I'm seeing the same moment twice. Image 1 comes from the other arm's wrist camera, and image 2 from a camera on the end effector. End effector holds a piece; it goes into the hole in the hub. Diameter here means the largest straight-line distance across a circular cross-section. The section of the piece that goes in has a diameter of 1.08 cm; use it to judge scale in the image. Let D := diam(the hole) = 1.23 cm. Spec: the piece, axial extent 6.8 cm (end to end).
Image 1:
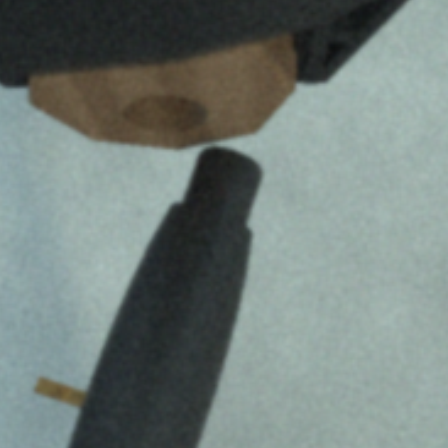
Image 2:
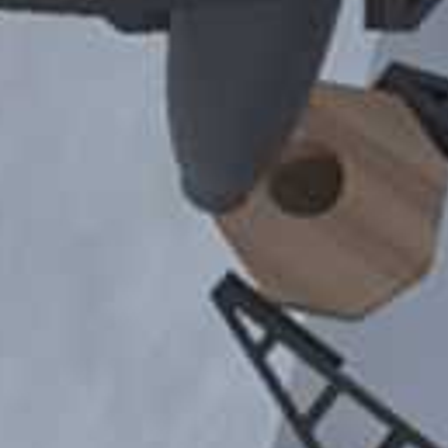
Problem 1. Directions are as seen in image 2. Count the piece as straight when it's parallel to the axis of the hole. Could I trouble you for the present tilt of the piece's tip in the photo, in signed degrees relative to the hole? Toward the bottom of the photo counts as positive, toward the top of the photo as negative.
+13°
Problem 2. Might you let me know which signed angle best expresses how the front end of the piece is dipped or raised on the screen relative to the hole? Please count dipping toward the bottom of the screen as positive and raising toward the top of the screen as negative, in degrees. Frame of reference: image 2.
+13°
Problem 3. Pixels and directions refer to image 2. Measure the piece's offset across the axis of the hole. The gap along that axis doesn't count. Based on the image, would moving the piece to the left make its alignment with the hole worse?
Yes
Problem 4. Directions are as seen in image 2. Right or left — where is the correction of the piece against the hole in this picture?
Right
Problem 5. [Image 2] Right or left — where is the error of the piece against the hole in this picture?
Left
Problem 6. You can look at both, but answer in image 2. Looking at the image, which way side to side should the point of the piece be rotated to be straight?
Right
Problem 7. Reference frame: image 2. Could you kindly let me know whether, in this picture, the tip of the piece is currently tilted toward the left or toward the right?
The tip is tilted toward the left.
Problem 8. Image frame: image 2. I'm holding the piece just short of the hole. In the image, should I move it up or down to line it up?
up
